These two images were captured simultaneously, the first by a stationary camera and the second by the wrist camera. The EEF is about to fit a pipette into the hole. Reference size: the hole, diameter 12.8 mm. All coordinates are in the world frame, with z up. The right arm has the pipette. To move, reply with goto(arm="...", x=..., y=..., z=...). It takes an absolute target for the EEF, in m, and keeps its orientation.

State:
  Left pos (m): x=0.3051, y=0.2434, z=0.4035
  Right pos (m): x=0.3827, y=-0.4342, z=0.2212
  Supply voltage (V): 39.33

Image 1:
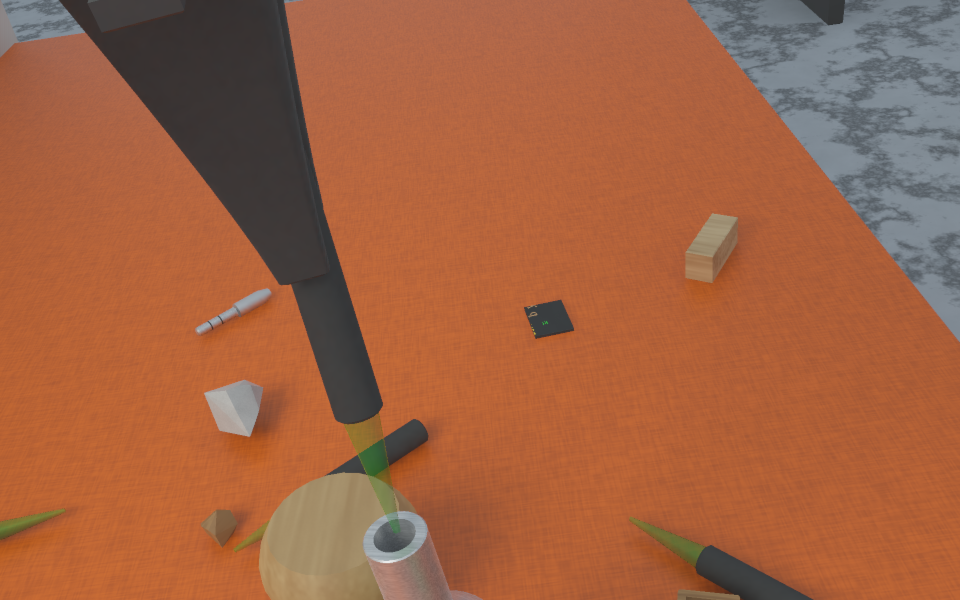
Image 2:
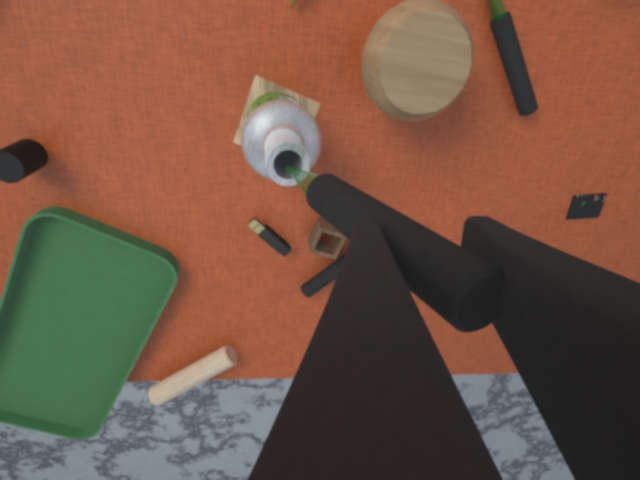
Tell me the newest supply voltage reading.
39.33 V
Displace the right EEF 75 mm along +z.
goto(arm="right", x=0.3827, y=-0.4342, z=0.2962)
